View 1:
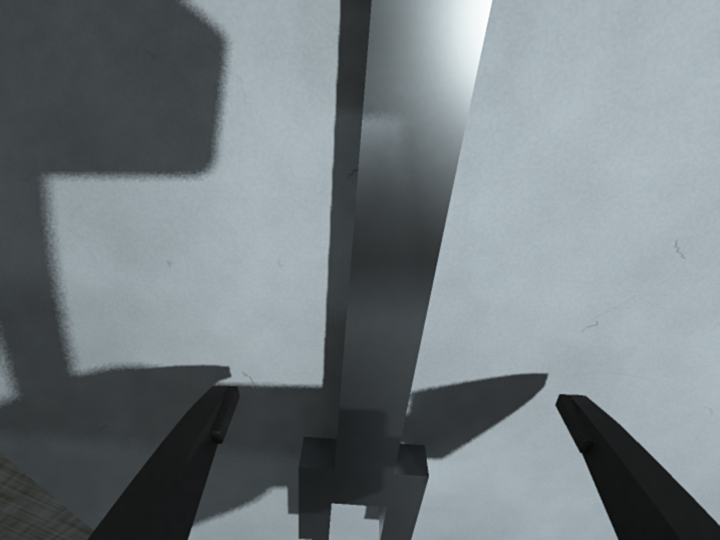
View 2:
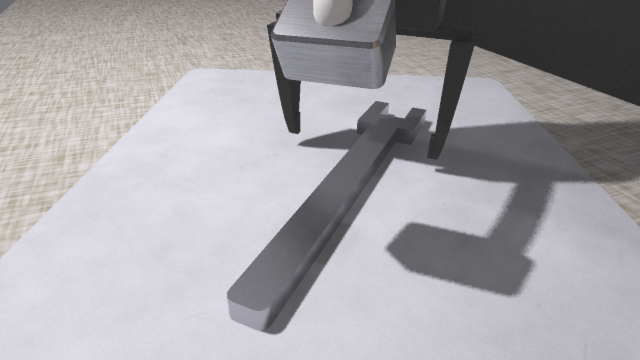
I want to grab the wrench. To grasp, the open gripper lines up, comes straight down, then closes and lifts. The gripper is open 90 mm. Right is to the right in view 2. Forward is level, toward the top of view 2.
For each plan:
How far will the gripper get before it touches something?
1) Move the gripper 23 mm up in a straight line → All the way
